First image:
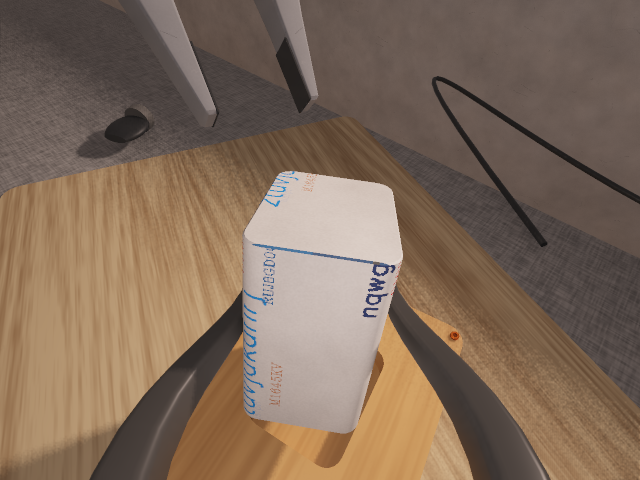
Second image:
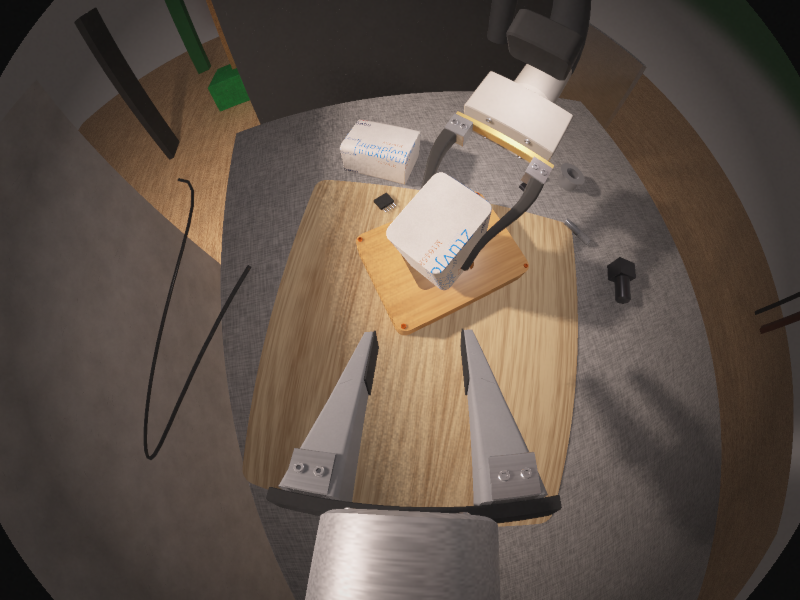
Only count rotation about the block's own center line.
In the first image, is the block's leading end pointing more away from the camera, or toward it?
Away
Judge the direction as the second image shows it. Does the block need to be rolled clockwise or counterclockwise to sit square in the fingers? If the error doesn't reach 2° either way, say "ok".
Counterclockwise
